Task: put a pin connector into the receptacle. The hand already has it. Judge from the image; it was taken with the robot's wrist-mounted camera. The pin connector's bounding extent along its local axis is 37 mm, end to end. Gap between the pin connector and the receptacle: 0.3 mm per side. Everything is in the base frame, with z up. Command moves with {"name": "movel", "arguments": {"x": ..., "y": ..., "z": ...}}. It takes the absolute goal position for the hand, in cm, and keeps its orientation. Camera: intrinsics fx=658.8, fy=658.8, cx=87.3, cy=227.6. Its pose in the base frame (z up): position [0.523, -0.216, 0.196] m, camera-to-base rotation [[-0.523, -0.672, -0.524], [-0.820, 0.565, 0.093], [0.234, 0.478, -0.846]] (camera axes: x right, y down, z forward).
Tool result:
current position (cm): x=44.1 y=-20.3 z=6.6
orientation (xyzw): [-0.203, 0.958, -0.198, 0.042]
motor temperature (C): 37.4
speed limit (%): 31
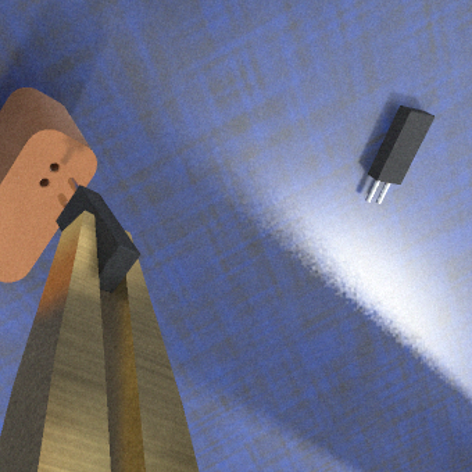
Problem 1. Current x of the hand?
44.1
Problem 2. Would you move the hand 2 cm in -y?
{"name": "movel", "arguments": {"x": 44.1, "y": -22.3, "z": 6.6}}
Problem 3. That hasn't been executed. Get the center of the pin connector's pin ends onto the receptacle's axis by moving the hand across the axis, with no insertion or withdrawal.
{"name": "movel", "arguments": {"x": 44.3, "y": -20.1, "z": 6.6}}
